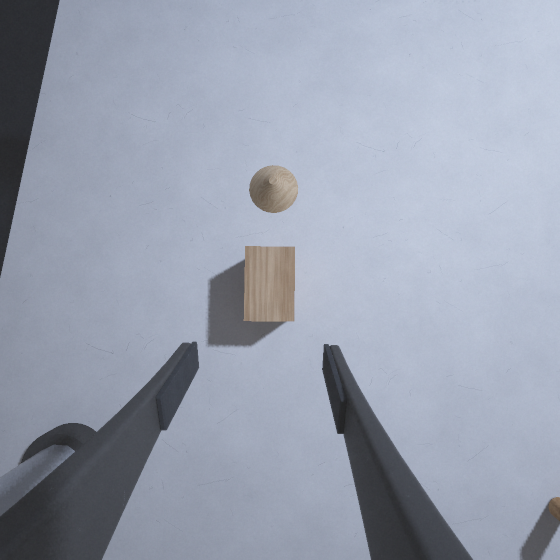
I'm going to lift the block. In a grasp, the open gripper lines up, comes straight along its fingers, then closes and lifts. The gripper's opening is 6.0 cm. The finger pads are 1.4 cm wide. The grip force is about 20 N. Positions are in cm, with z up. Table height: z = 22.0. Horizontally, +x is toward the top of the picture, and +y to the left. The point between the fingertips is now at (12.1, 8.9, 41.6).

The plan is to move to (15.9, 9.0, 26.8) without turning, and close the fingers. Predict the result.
It's held firmly, and lifts cleanly.
